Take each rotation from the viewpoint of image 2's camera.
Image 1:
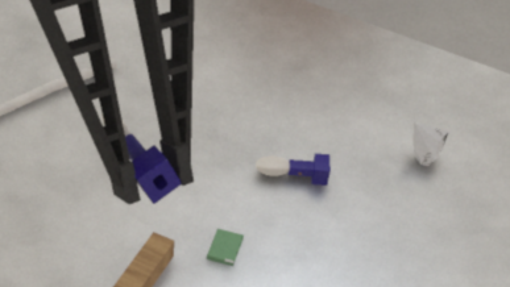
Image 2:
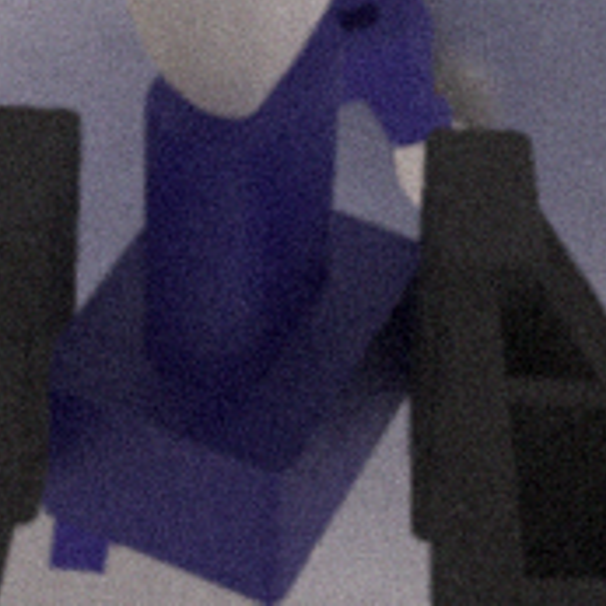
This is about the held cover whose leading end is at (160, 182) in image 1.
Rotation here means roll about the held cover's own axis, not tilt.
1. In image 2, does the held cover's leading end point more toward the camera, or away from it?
away
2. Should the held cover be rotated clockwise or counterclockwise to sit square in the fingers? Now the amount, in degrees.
24° counterclockwise
